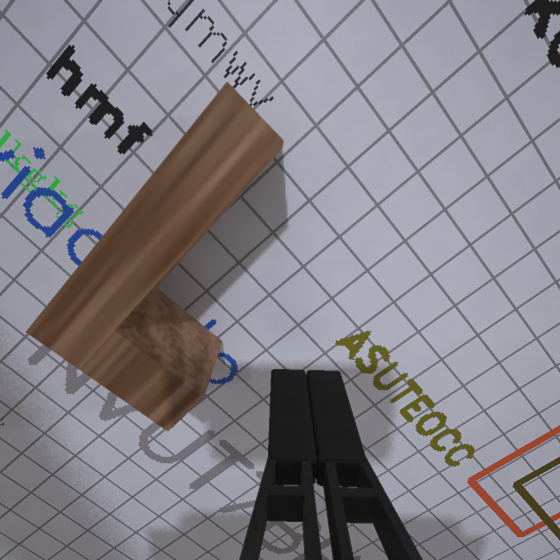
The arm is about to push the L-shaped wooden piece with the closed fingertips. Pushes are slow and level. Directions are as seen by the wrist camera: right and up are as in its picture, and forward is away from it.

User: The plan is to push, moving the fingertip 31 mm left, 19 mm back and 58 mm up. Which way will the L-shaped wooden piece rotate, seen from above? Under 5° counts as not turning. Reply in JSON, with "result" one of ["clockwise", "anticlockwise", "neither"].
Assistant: {"result": "anticlockwise"}

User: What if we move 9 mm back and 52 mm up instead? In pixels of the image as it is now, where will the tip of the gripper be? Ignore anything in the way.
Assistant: [308, 200]
